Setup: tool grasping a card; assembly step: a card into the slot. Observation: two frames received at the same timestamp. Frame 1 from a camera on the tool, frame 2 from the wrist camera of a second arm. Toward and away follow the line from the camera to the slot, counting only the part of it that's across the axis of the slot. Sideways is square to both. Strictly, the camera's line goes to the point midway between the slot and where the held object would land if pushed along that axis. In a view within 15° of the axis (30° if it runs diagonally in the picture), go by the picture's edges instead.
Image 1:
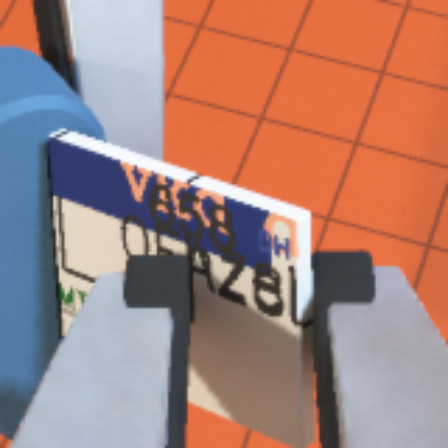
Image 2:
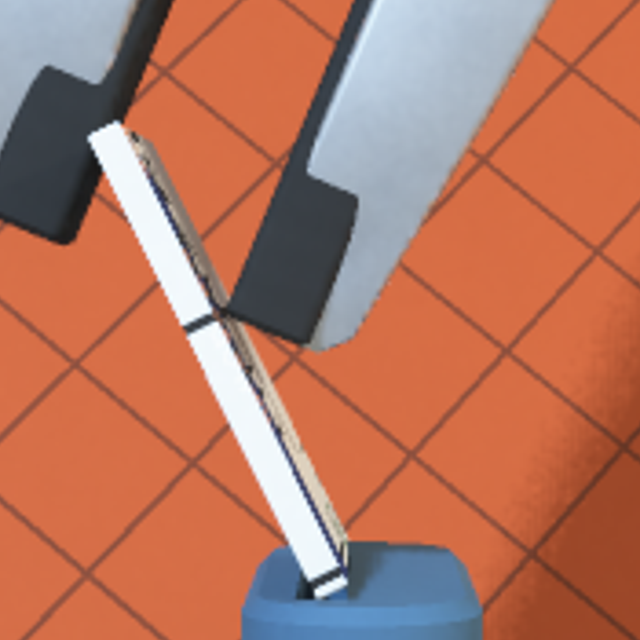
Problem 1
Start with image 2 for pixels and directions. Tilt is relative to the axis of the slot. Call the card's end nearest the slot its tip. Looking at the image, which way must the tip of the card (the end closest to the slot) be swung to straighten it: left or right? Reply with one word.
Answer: left

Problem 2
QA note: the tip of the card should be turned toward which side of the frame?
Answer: Left

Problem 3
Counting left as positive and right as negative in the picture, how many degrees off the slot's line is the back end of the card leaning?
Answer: 26°

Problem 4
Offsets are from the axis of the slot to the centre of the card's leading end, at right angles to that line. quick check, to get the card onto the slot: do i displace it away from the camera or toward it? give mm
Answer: away from the camera, 1.7 mm

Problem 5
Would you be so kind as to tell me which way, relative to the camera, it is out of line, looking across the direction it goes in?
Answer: Toward the camera

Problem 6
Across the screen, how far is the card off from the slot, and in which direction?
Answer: 0.8 mm to the right

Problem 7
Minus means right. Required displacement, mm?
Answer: 0.8 mm
